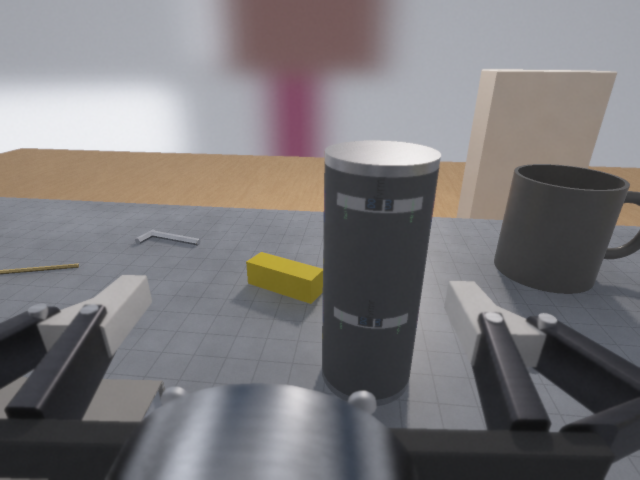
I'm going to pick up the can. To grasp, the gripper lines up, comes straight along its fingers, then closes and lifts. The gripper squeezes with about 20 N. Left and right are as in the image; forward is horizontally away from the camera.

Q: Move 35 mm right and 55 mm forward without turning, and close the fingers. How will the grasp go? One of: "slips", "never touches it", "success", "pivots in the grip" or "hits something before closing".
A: success

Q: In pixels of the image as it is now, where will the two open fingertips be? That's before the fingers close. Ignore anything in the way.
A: (268, 229) and (484, 233)

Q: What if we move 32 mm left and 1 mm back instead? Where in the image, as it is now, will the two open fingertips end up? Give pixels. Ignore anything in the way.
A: (58, 290) and (356, 296)

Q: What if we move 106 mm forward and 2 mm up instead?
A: (219, 192) and (393, 194)

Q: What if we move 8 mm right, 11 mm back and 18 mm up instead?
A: (150, 260) and (491, 266)

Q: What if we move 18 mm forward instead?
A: (167, 265) and (432, 270)

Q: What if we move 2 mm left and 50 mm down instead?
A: (167, 393) and (424, 399)

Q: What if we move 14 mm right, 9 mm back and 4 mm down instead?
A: (183, 314) and (495, 320)

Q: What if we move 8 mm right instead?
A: (173, 289) and (469, 295)
